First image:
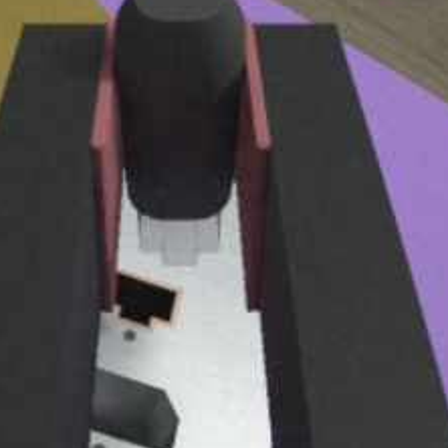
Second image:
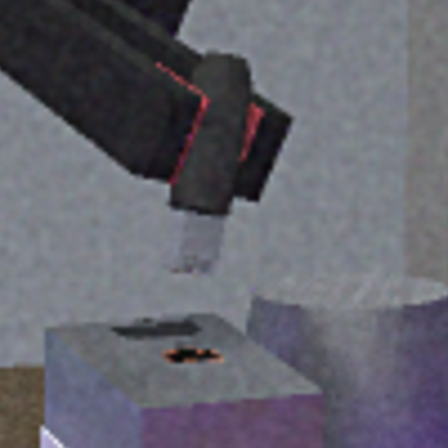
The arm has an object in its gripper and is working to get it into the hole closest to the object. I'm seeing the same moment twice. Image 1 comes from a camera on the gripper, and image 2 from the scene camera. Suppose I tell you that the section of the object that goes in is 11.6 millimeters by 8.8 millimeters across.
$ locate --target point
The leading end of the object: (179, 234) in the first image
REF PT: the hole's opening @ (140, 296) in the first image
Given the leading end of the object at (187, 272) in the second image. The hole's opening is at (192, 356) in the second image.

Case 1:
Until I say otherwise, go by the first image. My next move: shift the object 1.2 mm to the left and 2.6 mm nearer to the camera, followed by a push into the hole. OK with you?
Not yet. That move goes the wrong way. Tilt the object's tail end 12 degrees to the right and 17 degrees further from the camera, pivoting on its tip. Roll it 12 degrees clockwise, as seen from its tail end. Shift the object 1.2 mm to the left and 2.6 mm further from the camera. Then slide it straight in.
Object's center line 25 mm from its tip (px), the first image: (179, 143)
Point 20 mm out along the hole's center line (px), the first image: (175, 223)
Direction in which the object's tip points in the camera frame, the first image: [0.00, 0.67, 0.75]
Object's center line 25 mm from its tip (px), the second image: (205, 171)
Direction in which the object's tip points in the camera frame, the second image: [-0.17, 0.98, 0.02]
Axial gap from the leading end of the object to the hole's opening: 20.7 mm
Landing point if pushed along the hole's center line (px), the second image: (184, 353)
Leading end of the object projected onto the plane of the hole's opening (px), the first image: (141, 310)
